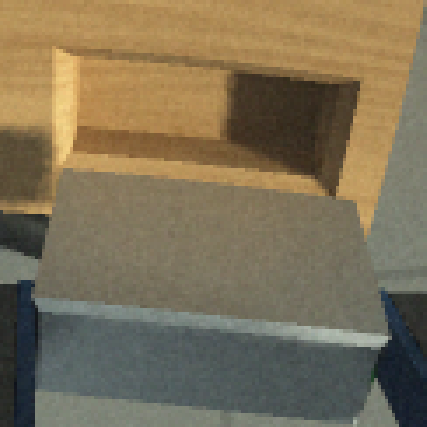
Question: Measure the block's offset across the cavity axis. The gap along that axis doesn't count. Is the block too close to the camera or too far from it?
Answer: Too far
